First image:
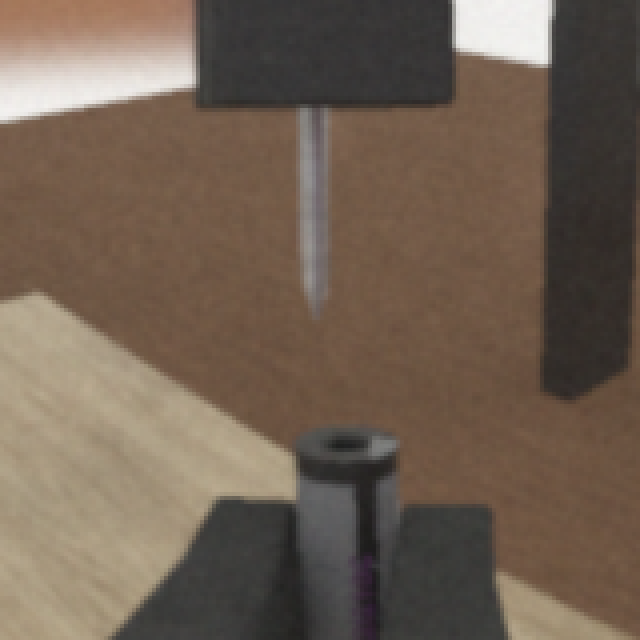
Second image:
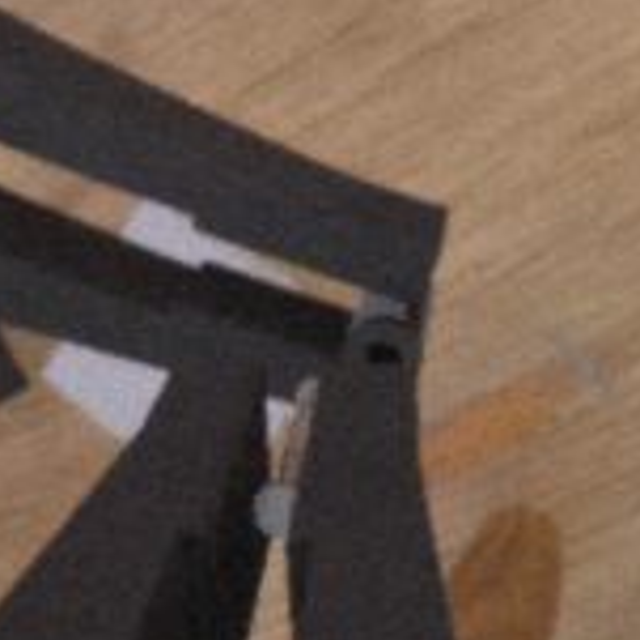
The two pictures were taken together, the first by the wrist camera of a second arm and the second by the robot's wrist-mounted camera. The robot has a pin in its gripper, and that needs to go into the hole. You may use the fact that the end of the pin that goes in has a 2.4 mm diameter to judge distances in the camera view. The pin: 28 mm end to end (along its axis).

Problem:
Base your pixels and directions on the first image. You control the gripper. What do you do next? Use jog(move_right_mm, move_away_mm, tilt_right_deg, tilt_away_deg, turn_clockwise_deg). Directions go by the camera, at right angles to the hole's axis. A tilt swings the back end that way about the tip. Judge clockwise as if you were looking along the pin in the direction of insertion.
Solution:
jog(2.2, 6.2, 0, -4, 0)

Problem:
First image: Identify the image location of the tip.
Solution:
(316, 319)

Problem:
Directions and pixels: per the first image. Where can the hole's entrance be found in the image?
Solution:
(345, 442)

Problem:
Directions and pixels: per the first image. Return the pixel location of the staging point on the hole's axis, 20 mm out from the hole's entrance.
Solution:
(341, 225)

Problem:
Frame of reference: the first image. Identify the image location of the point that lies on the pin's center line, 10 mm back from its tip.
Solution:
(314, 198)

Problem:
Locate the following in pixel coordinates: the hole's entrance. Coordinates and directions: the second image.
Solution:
(381, 359)

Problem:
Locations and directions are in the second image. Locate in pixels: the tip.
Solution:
(313, 376)

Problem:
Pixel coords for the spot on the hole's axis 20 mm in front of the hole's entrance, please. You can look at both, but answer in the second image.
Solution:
(360, 435)

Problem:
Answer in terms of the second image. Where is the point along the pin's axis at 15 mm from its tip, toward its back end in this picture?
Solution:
(299, 440)

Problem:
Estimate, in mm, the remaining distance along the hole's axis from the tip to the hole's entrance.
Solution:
13 mm

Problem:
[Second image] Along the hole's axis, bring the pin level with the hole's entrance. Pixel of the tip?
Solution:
(331, 332)

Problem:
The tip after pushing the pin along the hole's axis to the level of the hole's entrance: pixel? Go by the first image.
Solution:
(321, 467)

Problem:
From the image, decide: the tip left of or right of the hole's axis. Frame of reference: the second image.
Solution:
Left

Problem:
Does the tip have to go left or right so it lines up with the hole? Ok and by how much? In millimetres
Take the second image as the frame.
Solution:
Right, 6 mm
